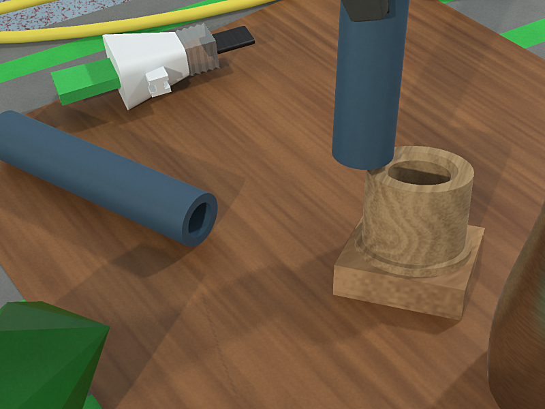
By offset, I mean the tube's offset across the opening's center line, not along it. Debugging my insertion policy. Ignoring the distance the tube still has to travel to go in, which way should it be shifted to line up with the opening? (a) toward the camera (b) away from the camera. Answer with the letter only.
a
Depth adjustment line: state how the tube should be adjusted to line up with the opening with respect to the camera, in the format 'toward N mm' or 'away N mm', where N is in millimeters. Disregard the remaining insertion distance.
toward 1 mm
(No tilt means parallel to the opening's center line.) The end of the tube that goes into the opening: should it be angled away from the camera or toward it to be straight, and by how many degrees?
Toward the camera, 7°
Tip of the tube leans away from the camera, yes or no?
Yes
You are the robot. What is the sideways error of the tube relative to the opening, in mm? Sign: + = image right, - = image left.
-16 mm
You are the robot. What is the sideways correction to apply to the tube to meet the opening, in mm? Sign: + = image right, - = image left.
+16 mm
